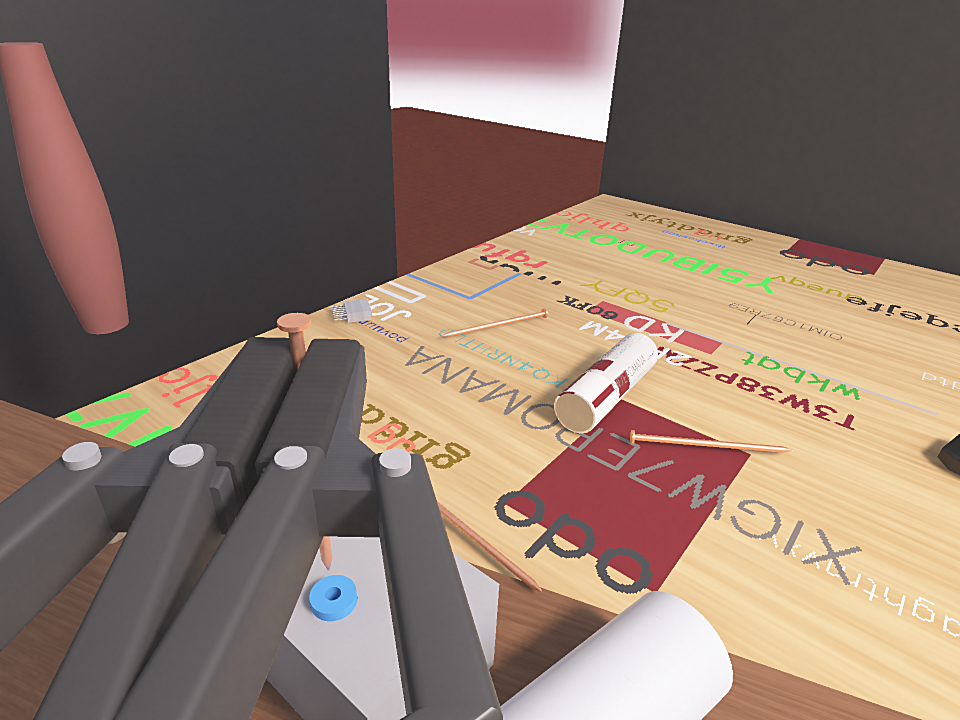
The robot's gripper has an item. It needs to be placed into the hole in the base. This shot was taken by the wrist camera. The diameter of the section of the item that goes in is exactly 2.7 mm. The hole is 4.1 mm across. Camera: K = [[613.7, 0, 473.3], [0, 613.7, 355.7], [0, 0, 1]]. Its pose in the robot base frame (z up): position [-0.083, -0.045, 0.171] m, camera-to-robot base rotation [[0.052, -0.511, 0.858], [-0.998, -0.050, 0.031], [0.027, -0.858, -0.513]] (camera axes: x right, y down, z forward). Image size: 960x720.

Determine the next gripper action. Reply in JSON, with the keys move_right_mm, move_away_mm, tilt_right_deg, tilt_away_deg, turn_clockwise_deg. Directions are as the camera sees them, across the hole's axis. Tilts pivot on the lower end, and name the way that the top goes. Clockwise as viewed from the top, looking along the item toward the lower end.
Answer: {"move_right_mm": 0.3, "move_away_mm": 0.4, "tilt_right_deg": 0, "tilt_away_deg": 0, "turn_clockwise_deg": 0}
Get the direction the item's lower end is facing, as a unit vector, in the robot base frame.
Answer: [0.00, 0.00, -1.00]
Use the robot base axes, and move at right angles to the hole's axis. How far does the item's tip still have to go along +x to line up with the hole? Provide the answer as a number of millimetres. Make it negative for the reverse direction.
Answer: 0.5
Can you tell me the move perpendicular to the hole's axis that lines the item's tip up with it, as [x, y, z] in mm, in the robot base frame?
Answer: [0.5, -0.1, 0.0]
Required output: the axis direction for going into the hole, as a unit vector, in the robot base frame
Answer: [0.00, 0.00, -1.00]
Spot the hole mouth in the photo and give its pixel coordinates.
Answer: (333,593)
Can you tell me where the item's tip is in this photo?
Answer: (328,570)
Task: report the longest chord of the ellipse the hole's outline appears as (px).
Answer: 17 px
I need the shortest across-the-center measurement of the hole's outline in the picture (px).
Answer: 13 px
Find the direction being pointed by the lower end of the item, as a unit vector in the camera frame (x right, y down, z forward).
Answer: [-0.03, 0.86, 0.51]
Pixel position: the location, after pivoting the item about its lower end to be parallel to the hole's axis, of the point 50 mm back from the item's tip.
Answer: (305,402)
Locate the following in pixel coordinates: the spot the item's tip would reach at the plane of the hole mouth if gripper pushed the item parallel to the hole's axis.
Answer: (332,595)
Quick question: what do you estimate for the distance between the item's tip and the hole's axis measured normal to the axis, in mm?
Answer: 0.5 mm
